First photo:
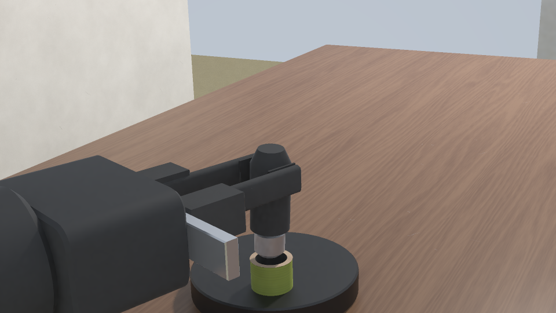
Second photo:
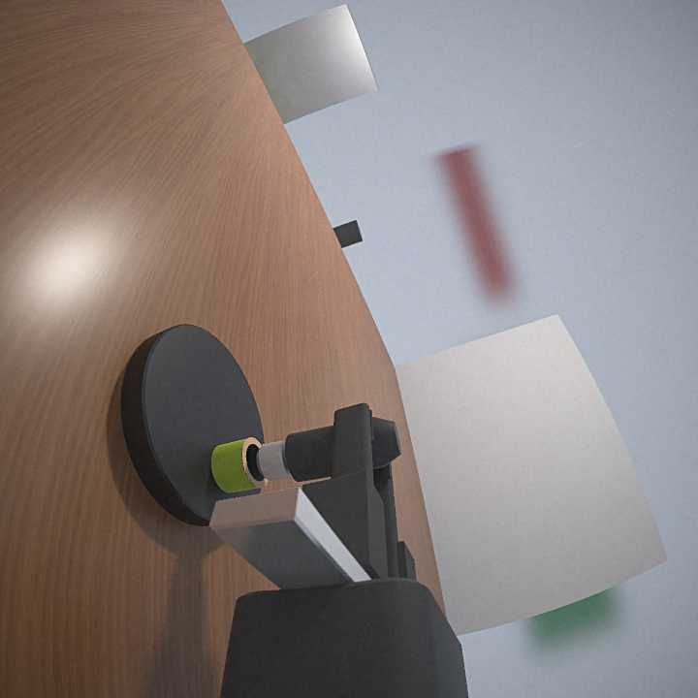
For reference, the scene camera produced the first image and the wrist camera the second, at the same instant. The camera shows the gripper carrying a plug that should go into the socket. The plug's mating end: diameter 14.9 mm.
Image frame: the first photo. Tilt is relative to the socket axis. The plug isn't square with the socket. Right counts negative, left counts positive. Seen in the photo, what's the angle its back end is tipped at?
-3°
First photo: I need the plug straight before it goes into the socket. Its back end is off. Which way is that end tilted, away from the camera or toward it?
Toward the camera.
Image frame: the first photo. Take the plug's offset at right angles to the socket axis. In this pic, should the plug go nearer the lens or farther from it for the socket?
Farther
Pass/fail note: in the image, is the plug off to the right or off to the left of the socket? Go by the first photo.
Off to the left
